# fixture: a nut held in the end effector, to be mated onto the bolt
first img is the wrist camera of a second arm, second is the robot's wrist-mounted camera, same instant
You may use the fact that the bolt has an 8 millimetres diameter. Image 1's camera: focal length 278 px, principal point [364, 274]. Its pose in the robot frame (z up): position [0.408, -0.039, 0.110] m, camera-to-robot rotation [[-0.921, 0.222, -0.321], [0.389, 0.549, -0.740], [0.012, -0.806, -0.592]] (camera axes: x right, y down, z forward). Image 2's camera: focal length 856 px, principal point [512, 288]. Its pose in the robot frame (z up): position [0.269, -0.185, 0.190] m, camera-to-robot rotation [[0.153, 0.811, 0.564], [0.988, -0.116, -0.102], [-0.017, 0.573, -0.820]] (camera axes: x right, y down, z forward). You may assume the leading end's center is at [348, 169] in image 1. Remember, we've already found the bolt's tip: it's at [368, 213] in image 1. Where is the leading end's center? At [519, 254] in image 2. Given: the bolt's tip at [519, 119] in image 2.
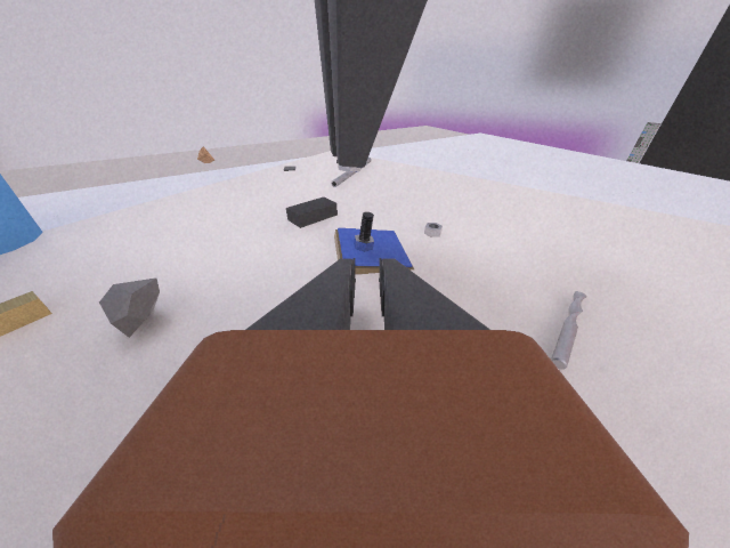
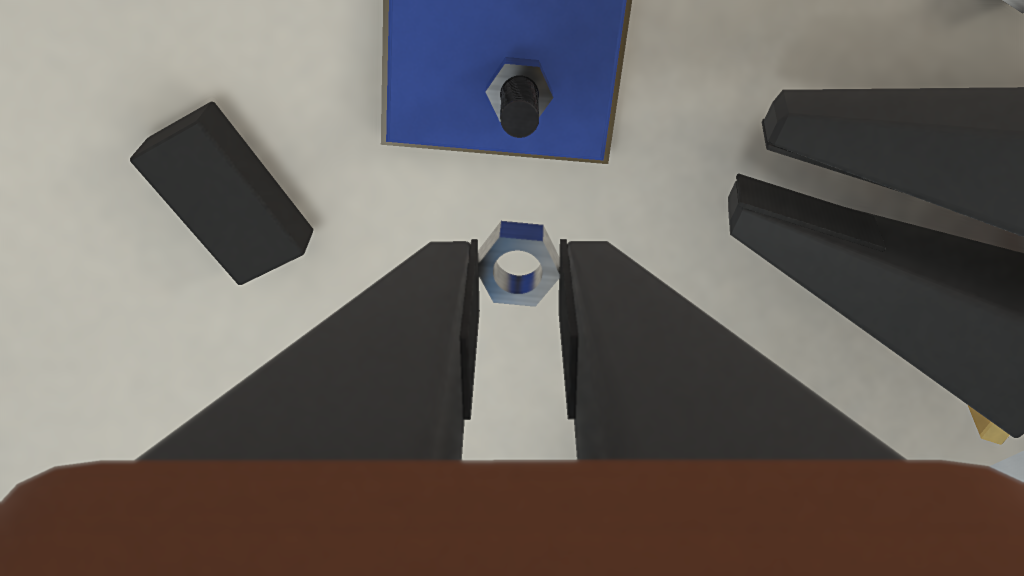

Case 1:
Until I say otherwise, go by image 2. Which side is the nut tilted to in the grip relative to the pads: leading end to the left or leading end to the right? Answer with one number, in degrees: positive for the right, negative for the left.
2
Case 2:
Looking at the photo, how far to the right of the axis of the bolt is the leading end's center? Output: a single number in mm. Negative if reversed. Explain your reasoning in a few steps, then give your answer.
Leading end at [519, 254], bolt at [519, 119]
Gap along the axis ≈ 27.9 mm
Pushed straight on, it lands at [518, 196]
Its miss has a component of 1.1 px to the left
Scale that way ≈ 4.94 px/mm
Offset = 1.1 / 4.94 = 0.2 mm
Answer: -0.2
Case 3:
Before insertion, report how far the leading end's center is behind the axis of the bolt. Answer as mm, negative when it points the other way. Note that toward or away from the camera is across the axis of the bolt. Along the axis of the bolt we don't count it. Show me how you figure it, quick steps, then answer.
Image 2: leading end at [519, 254], bolt at [519, 119]
Image 1: leading end at [348, 169], bolt at [368, 213]
Let g be the gap along the axis, d the offset away from image 2's camera, and s the offset to the right in image 2
s ≈ -0.2 mm
In image 2 it looks 23.6 mm out along the axis: 0.28 g + 0.96 d = 23.6
In image 1 it looks 23.8 mm out along the axis: 0.92 g - 0.12 d - 0.36 s = 23.8
Solving: g = 27.9 mm, d = 16.4 mm
Answer: 16.4
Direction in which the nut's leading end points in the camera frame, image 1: [-0.10, 0.83, 0.55]
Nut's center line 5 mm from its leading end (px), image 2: [518, 267]
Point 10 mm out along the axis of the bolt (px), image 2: [519, 134]
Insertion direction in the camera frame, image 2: [0.01, -0.46, 0.89]
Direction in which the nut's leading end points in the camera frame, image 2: [0.04, -0.49, 0.87]
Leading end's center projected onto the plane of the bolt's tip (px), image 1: [344, 213]
